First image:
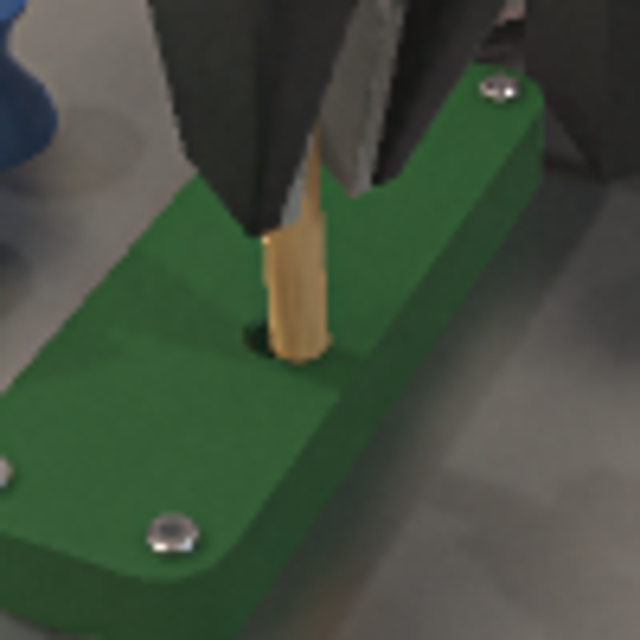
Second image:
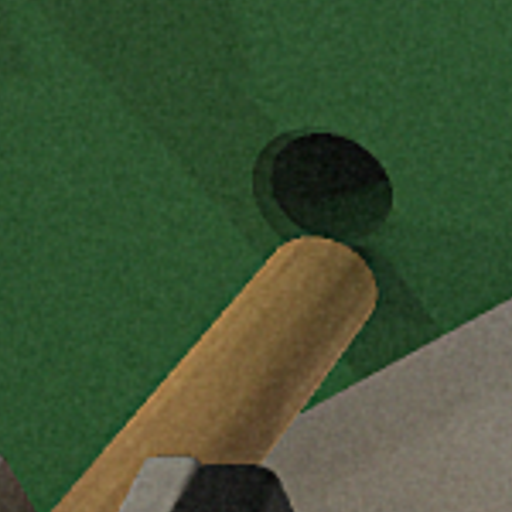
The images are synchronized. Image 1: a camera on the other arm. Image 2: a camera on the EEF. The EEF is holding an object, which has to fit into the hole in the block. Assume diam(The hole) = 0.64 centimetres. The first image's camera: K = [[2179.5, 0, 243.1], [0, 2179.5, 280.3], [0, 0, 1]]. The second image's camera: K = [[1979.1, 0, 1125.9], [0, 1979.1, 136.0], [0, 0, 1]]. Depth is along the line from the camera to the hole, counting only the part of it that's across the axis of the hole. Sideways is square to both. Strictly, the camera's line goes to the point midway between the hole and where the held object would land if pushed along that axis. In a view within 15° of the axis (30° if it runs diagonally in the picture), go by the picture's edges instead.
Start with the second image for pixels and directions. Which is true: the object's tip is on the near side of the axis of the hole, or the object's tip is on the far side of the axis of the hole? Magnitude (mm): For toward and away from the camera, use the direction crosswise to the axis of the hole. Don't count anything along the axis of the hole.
3.5 mm to the far side
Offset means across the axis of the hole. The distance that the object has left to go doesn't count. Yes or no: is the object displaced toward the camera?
No
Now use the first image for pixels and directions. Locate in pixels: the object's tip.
[300, 348]
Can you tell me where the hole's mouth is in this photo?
[279, 333]
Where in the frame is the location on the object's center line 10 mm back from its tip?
[295, 270]
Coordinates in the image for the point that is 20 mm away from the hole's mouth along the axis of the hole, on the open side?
[268, 175]
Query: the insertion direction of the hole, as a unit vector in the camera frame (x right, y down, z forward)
[0.07, 0.79, 0.62]
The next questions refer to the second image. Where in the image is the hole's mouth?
[326, 194]
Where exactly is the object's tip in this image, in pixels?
[327, 278]
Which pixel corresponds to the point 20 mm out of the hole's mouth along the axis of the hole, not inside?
[147, 401]
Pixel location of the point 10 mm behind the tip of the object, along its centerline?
[247, 379]
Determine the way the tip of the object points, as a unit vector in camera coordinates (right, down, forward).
[0.02, -0.42, 0.91]
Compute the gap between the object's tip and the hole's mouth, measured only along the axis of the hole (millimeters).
1.1
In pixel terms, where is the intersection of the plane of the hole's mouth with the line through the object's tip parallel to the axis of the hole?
[335, 267]
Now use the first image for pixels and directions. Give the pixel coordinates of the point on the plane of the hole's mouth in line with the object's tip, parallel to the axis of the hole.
[300, 356]
